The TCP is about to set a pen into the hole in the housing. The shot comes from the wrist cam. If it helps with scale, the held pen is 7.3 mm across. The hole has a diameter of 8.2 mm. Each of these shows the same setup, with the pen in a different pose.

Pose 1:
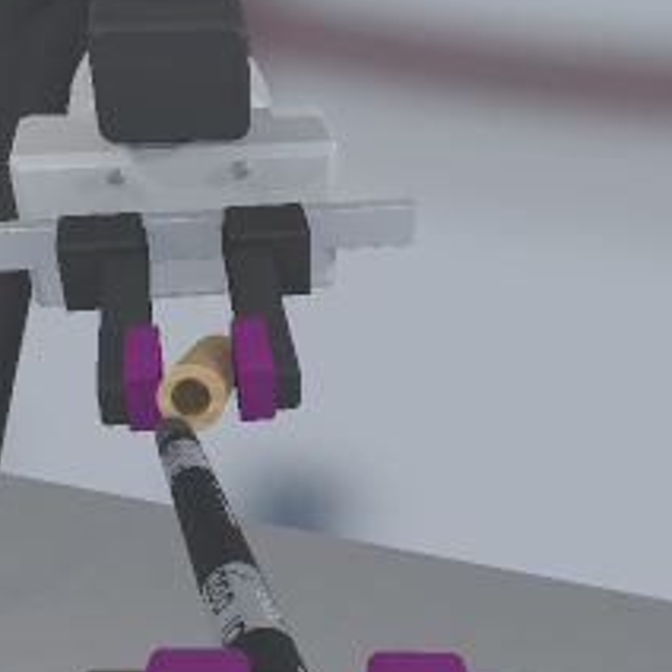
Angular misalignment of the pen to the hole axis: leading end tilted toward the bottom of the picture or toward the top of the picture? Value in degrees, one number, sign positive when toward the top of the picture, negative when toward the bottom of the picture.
1
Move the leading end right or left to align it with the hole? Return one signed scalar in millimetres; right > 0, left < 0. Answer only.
0.4
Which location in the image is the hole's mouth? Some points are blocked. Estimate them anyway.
(190, 398)
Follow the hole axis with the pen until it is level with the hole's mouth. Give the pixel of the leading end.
(189, 411)
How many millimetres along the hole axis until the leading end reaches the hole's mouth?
Unclear from nearly end-on: roughly 17 to 39 mm. A look from the side would settle it.

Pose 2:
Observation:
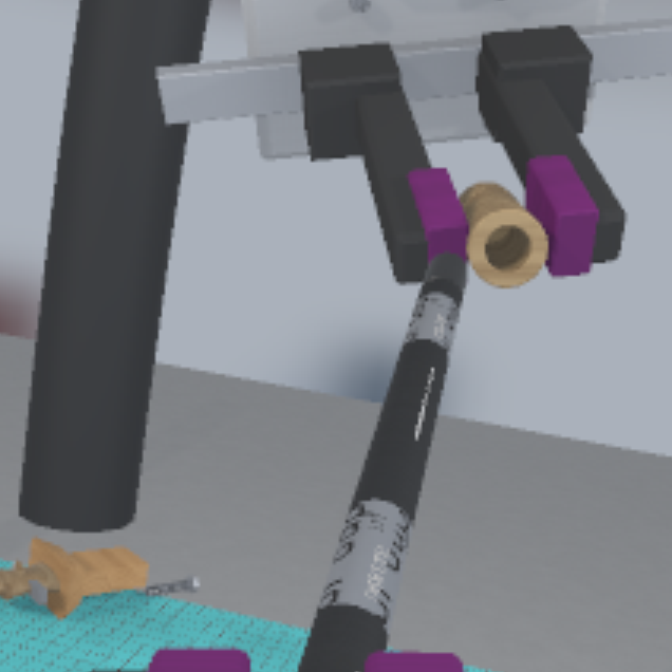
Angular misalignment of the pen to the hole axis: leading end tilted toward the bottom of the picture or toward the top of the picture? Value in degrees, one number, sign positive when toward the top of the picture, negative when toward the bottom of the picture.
11
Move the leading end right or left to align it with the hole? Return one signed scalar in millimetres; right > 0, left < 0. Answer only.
10.7
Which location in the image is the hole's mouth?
(508, 249)
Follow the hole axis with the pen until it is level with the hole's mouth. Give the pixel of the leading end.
(447, 267)
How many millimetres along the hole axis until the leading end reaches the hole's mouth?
Unclear from nearly end-on: roughly 0 to 17 mm. A look from the side would settle it.

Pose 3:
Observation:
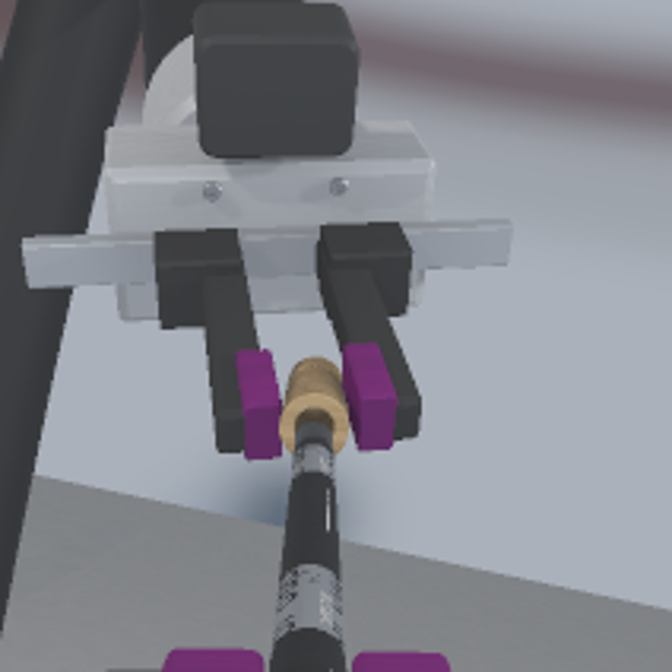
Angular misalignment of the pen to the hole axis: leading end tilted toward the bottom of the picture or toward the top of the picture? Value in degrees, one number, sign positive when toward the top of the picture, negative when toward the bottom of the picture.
0
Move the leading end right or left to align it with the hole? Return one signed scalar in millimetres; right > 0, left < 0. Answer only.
0.0
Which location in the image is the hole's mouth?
(314, 428)
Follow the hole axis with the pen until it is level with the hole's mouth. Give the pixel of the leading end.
(314, 428)
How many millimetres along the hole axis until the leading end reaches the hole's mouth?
Unclear from nearly end-on: roughly 6 to 26 mm. A look from the side would settle it.
